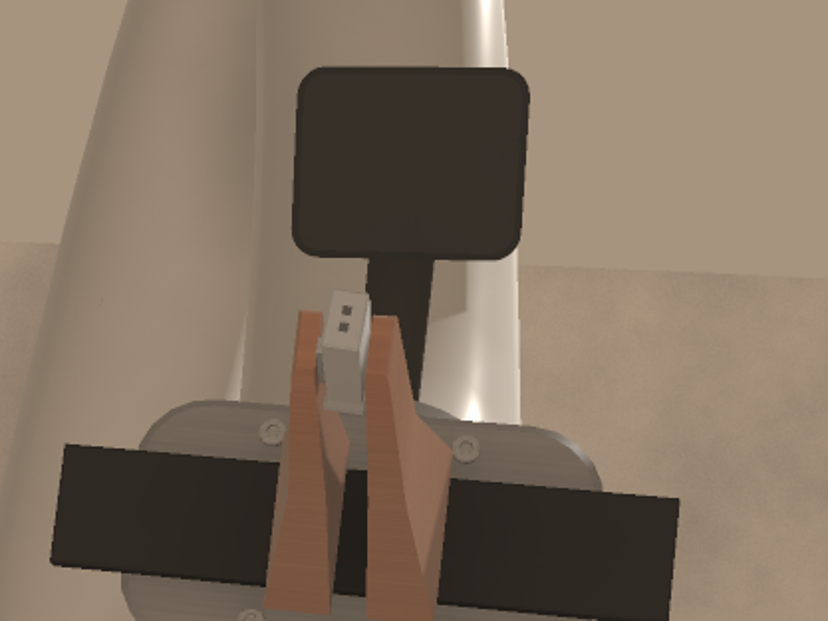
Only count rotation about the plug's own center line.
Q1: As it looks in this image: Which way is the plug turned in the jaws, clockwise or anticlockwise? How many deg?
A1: 4° clockwise
